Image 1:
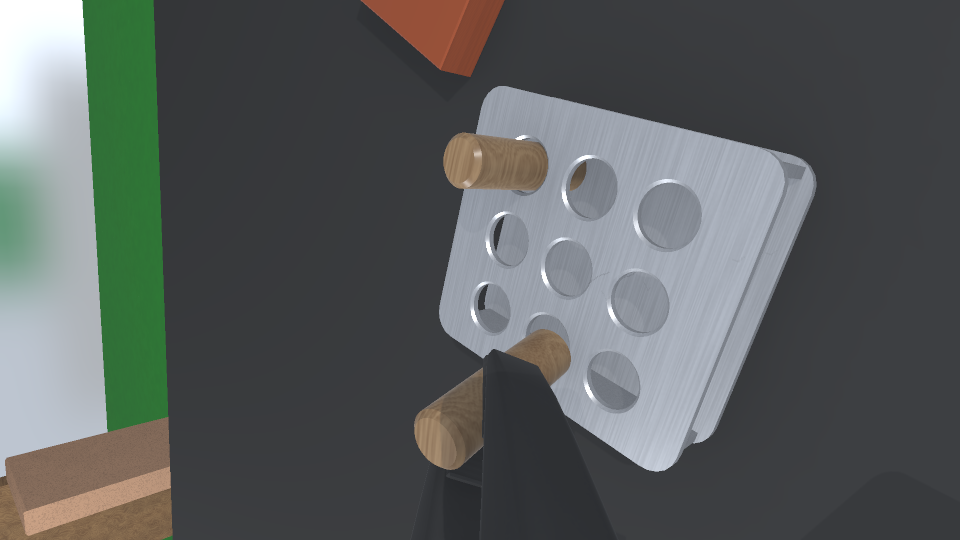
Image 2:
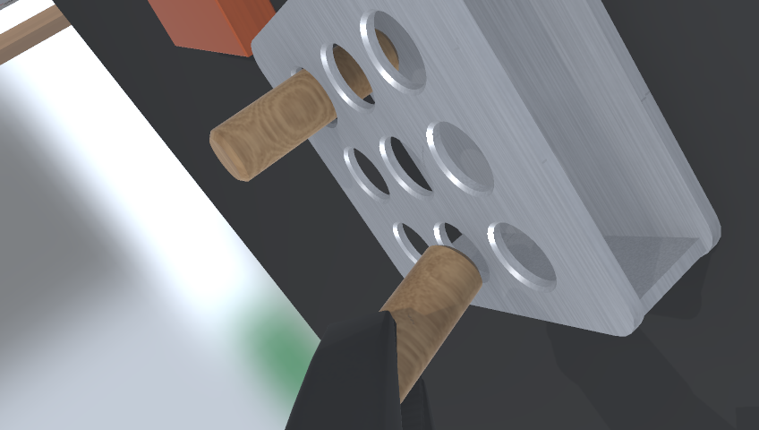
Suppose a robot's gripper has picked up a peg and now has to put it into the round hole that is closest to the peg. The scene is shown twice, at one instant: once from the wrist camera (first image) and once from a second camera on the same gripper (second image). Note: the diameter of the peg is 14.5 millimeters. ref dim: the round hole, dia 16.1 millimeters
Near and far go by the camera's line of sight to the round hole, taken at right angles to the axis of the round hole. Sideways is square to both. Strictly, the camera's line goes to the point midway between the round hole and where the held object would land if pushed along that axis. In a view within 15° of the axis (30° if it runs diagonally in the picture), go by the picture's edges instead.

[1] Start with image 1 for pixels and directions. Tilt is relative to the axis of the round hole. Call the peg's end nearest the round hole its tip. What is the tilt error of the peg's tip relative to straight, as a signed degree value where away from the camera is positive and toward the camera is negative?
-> +2°

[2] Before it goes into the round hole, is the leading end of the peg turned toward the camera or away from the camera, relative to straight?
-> away

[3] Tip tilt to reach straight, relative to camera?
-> 2° toward the camera.

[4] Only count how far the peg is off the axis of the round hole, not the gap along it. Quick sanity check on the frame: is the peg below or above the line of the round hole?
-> Below

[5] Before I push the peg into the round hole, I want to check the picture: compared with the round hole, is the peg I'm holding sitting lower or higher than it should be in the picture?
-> lower

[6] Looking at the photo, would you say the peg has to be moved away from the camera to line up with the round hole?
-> Yes

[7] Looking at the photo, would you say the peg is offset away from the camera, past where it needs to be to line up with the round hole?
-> No

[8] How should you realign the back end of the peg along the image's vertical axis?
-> Tilt it up

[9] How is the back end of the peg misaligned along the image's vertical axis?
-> Tilted down
